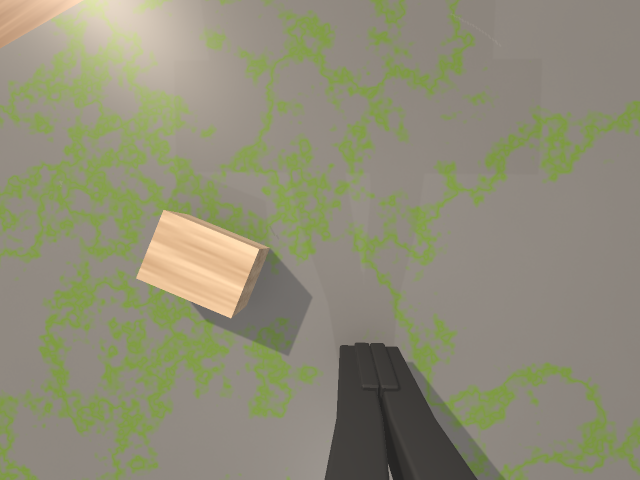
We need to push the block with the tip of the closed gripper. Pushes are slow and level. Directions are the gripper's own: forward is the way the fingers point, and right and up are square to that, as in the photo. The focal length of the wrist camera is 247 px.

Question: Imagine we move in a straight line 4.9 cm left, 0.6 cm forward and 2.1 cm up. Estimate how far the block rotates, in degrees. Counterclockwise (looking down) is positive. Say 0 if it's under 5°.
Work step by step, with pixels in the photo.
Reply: The push goes from [368, 362] to [229, 295].
In the photo, it goes mostly left.
The center of mass is at [208, 261].
The push's line passes below the center of mass.
Pushing left, below the center of mass, turns it clockwise.
Answer: -24
